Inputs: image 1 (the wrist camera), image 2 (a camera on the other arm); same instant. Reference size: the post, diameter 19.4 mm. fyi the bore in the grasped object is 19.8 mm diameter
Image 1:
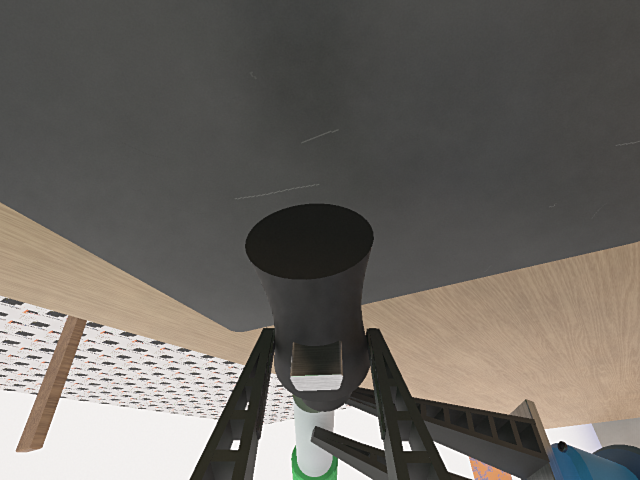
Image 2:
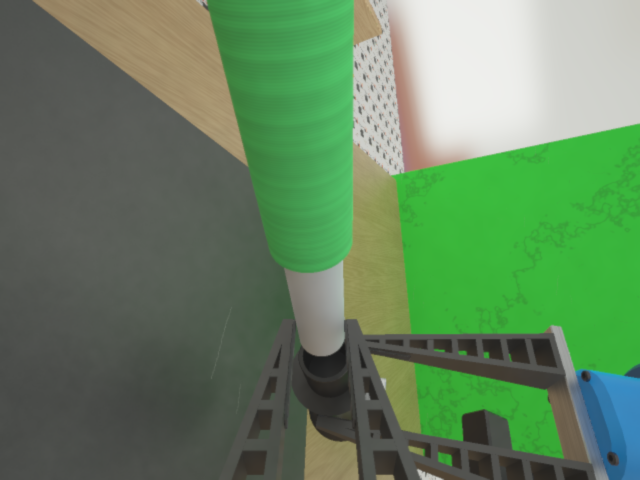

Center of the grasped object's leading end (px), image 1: [325, 385]
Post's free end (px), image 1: [313, 392]
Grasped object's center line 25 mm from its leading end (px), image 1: [321, 350]
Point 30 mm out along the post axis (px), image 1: [313, 348]
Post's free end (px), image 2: [322, 334]
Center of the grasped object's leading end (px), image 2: [325, 354]
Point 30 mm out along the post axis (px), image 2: [325, 364]
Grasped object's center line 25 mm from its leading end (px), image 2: [330, 374]
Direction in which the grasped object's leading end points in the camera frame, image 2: [-0.12, -0.63, -0.77]
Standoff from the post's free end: 7.9 mm
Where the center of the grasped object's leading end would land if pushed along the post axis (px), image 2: [324, 346]
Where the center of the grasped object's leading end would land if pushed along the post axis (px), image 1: [325, 396]
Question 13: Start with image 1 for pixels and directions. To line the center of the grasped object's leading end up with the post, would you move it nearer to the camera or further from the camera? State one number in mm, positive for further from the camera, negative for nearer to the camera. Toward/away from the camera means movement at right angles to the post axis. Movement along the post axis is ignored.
1.8
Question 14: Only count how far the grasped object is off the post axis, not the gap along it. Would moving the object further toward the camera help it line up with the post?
No
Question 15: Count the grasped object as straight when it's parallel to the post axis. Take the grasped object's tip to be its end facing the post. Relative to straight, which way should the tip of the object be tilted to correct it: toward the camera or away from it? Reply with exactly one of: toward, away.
toward
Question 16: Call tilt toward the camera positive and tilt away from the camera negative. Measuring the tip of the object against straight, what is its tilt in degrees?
-3°
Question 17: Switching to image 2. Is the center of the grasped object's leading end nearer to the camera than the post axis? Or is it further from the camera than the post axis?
Nearer
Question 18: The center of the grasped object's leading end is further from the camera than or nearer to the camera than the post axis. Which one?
Nearer
